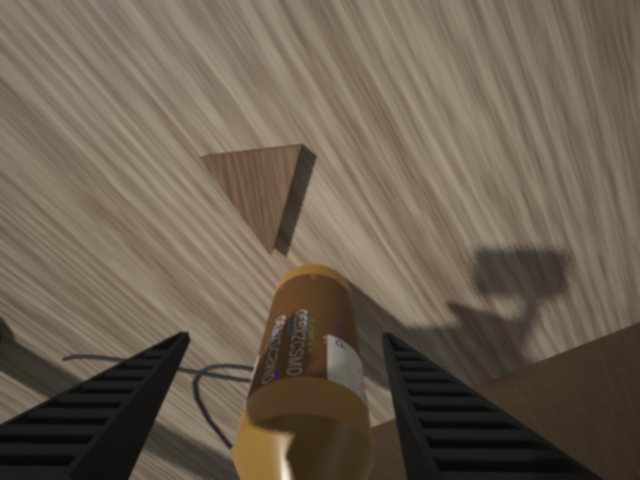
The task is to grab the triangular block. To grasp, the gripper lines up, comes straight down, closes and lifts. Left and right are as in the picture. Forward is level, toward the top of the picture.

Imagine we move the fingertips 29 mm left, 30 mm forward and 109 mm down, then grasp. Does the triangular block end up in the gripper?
Yes

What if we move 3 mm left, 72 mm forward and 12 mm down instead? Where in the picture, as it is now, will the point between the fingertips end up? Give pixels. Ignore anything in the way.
(269, 141)

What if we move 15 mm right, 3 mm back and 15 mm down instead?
(323, 316)
